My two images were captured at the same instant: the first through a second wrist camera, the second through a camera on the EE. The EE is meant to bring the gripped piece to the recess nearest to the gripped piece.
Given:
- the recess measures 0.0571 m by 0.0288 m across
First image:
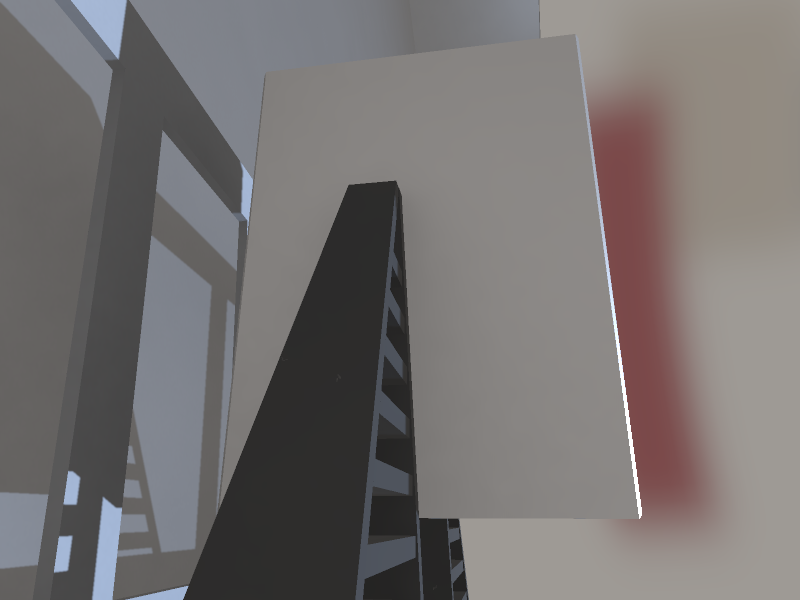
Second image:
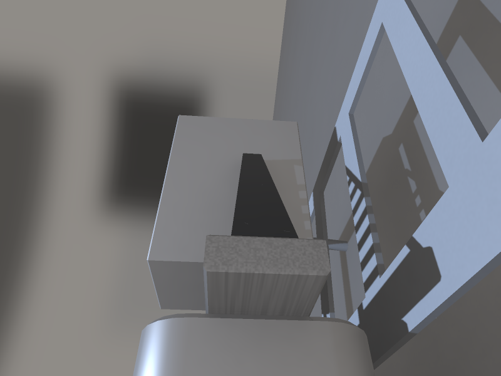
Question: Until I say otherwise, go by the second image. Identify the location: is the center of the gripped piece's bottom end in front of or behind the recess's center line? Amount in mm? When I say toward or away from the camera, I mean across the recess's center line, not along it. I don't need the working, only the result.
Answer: Behind, 4 mm

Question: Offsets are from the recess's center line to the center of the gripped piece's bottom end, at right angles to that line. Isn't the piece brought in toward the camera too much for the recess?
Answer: No

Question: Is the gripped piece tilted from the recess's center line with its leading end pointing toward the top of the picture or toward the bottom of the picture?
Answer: Up

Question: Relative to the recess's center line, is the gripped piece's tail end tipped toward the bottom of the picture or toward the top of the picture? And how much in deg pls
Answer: Down, 4.0 degrees

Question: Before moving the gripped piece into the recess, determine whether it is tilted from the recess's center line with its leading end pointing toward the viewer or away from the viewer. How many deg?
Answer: Away, 0.9 degrees
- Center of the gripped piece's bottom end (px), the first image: (284, 302)
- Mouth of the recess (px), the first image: (199, 354)
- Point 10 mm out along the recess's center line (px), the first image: (270, 347)
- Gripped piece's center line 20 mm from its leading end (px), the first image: (427, 294)
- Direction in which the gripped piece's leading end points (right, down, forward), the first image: [-0.99, 0.06, 0.16]
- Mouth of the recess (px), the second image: (336, 230)
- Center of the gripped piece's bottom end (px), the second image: (298, 210)
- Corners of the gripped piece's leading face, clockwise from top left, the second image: (297, 121), (317, 266), (298, 313), (286, 176)
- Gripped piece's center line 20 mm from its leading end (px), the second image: (235, 207)
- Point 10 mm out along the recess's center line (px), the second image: (304, 227)
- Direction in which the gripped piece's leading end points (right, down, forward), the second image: [1.00, 0.05, 0.05]
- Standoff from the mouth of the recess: 12 mm
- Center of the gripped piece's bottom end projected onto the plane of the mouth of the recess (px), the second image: (334, 214)
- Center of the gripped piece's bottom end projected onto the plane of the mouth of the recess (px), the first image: (202, 311)
